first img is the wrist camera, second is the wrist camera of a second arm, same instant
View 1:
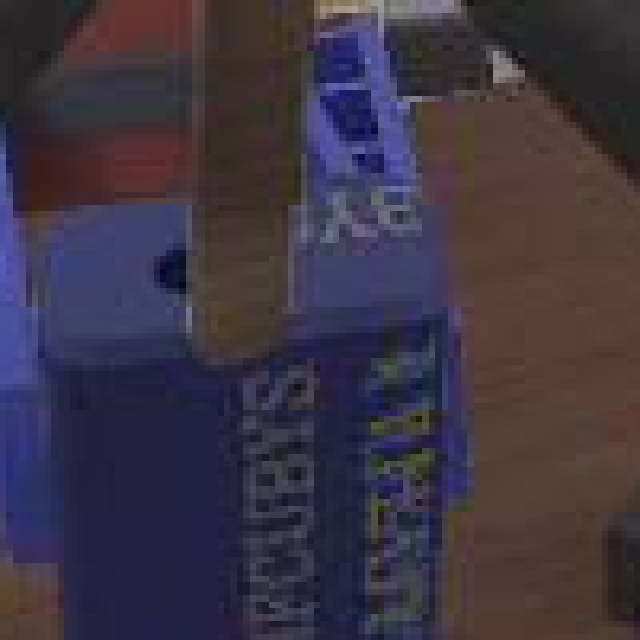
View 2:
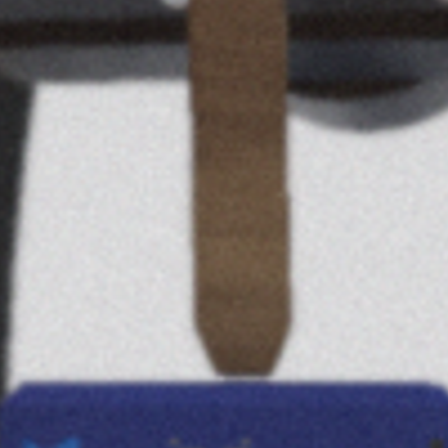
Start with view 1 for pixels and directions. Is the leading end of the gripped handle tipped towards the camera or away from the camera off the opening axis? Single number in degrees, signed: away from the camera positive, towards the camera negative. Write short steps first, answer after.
If it were straight, the gripped handle would be seen about 45° from end-on
It's seen about 32° from end-on
Its back end leans 45 - 32 = 13° towards the camera, so its leading end points away from the camera
So: 13

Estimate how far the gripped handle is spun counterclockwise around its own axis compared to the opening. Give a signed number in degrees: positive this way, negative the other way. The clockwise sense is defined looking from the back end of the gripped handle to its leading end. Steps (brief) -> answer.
Across its leading end, its midline runs from (206, 357) to (266, 340)
Matched to the opening, that would run from (205, 353) to (267, 344)
So it's rolled about 9° counterclockwise
So: 9

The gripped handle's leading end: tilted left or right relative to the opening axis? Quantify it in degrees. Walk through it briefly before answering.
Leading end at (236, 348)
30 mm back along its center line: (250, 110)
If it were straight, that would be at (230, 40)
The difference has a component of 17.8 px right
At about 14.16 px/mm, that's 17.8 / 14.16 = 1.3 mm
Its back end leans asin(1.3 / 30) = 2° that way, so its leading end points left
So: 2 degrees left

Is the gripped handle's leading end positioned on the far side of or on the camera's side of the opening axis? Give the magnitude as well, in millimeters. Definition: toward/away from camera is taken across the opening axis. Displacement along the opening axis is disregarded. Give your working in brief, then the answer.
View 1: leading end at (236, 348), opening at (214, 266)
View 2: leading end at (244, 374), opening at (255, 382)
Let g be the gap along the axis, d the offset away from view 1's camera, and s the offset to the right in view 1
s ≈ 1.6 mm
In view 1 it looks -6.4 mm out along the axis: 0.74 g + 0.68 d = -6.4
In view 2 it looks 0.6 mm out along the axis: 1.0 g - 0.01 d = 0.6
Solving: g = 0.5 mm, d = -10.0 mm
So: 10.0 mm to the camera's side
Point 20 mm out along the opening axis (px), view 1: (209, 72)
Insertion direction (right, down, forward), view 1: [0.00, 0.87, 0.49]
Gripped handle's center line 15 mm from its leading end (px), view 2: (240, 195)
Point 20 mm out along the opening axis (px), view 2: (256, 117)
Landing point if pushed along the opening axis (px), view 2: (244, 380)
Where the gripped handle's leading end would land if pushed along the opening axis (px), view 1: (236, 353)
